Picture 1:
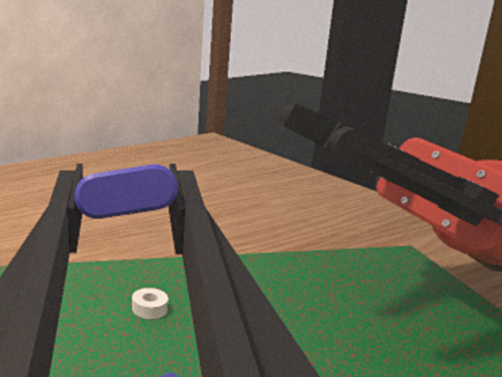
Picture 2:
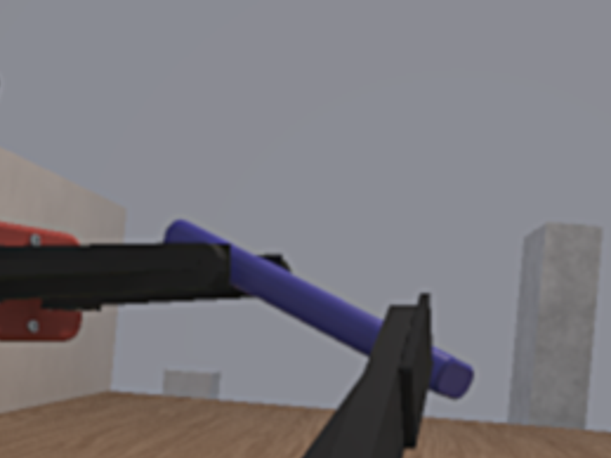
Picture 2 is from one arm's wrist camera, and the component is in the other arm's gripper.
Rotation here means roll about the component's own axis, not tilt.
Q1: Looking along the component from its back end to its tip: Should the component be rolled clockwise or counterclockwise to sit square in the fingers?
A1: Clockwise
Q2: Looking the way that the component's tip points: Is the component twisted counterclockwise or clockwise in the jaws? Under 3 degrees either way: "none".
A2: Counterclockwise
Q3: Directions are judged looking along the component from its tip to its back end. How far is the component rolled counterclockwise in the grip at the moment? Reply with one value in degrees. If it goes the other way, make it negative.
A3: -9
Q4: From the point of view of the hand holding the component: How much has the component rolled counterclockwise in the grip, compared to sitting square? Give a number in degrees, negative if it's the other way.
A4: +9
